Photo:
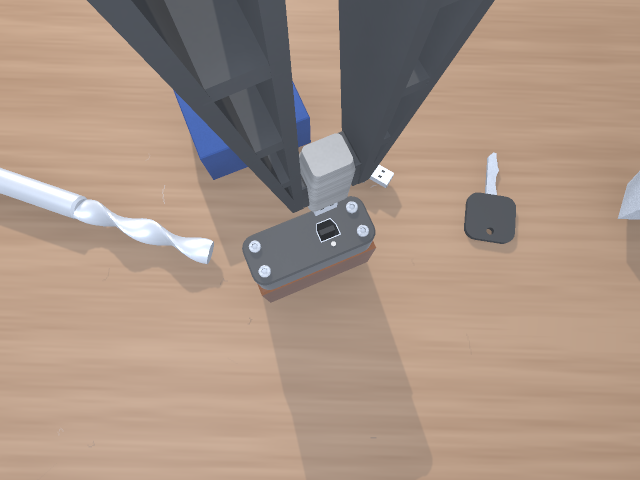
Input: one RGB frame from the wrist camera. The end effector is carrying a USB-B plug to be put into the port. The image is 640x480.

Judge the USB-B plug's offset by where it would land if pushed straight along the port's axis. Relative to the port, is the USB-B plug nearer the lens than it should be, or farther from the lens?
Farther

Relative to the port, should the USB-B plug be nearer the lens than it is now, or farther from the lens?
Nearer

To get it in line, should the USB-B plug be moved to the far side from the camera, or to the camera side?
To the camera side, 2.0 mm.

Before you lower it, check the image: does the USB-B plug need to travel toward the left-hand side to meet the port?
No

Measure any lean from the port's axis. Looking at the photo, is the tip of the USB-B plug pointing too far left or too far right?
It's pointing too far left.

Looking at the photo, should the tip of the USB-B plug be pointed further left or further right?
It should be pointed further right.
